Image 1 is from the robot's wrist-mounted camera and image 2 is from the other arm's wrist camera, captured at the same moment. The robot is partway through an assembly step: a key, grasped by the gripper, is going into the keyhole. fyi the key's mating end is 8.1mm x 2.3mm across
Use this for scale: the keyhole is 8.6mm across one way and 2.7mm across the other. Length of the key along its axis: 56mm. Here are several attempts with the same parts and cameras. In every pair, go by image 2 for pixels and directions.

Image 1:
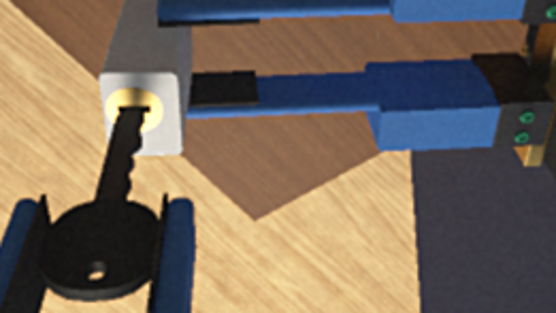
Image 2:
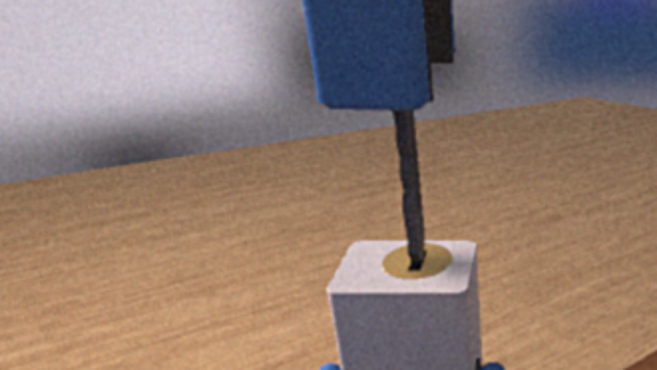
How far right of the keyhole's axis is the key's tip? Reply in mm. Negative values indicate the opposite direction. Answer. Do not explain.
0.0

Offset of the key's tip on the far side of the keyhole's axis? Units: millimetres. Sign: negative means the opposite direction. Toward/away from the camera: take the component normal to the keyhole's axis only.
0.0

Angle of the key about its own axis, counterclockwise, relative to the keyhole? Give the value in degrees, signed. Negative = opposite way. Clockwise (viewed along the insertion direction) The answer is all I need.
0

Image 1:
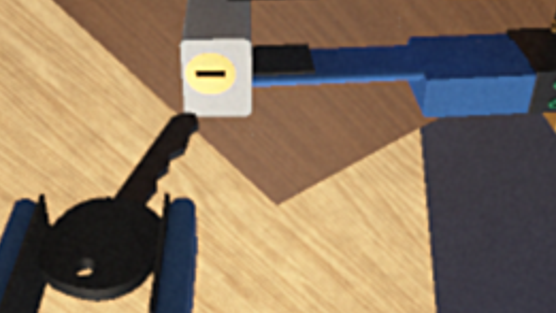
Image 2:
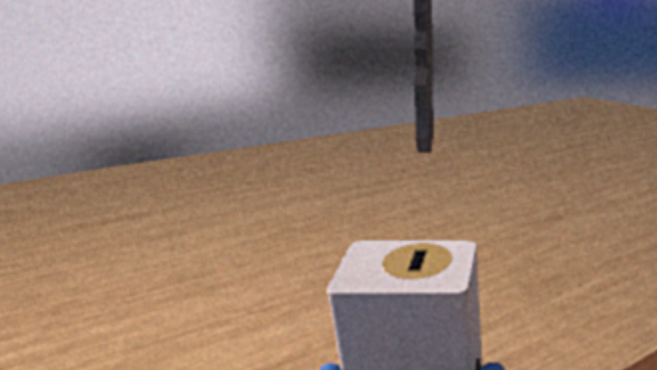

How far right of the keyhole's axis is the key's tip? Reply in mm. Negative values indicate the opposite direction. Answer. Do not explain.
3.2

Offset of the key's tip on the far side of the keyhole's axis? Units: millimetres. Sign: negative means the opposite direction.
3.1

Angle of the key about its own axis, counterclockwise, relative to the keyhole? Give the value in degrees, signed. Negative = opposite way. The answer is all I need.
0
